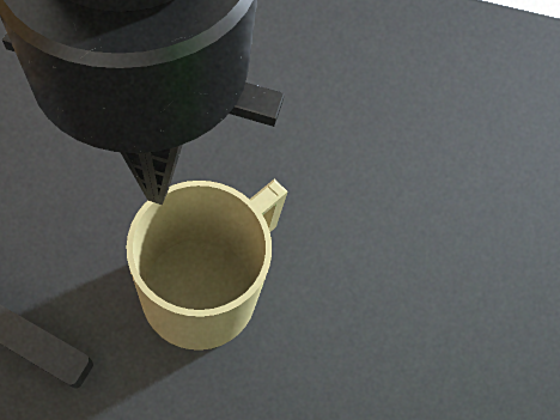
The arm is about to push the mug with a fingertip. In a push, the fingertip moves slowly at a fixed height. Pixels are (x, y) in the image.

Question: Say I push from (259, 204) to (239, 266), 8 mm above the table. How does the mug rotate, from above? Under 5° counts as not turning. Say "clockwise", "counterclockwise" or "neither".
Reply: clockwise
